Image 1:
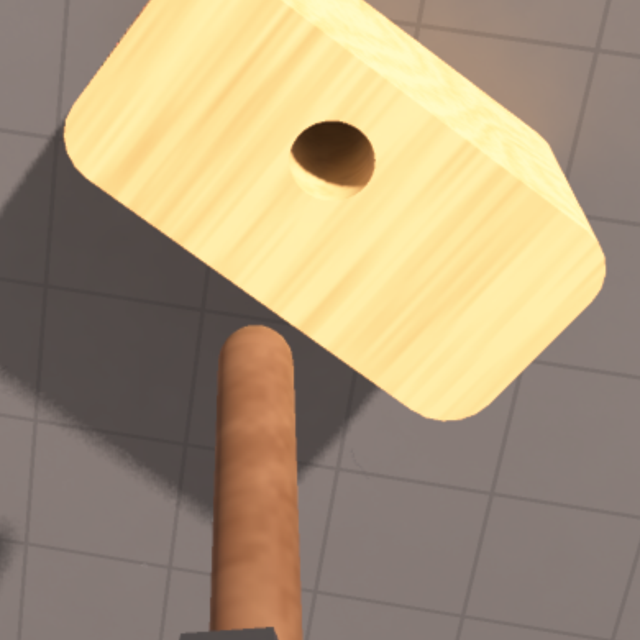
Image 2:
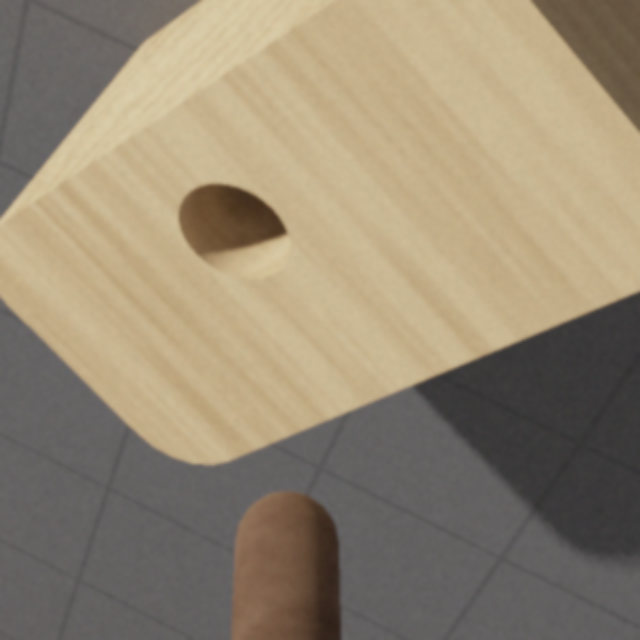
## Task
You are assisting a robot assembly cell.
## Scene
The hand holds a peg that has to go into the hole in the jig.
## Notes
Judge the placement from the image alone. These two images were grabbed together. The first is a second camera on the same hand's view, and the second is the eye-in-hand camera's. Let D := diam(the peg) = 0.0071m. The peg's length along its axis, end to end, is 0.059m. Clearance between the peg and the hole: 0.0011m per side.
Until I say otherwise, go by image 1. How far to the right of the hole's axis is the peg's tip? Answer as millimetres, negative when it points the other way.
-6.3
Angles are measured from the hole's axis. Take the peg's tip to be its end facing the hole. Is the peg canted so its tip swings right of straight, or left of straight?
Left
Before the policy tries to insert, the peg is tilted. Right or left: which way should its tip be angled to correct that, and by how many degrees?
Right, 5 degrees
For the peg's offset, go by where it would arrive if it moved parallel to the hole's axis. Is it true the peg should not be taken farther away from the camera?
Yes
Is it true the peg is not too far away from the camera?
No
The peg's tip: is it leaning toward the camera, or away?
toward
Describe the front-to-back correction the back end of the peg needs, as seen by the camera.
Leaning toward the camera
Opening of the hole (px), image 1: (332, 161)
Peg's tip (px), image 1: (255, 334)
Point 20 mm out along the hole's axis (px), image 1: (330, 243)
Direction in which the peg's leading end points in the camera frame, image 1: [0.02, -0.61, 0.79]
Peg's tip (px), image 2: (287, 504)
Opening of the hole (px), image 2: (233, 232)
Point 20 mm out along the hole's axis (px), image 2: (120, 415)
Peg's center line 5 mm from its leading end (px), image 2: (287, 562)
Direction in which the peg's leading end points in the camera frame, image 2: [0.02, -0.61, 0.79]
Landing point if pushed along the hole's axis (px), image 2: (361, 348)
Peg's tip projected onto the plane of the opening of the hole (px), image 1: (266, 258)
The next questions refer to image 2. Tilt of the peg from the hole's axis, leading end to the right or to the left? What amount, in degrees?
Left, 19°
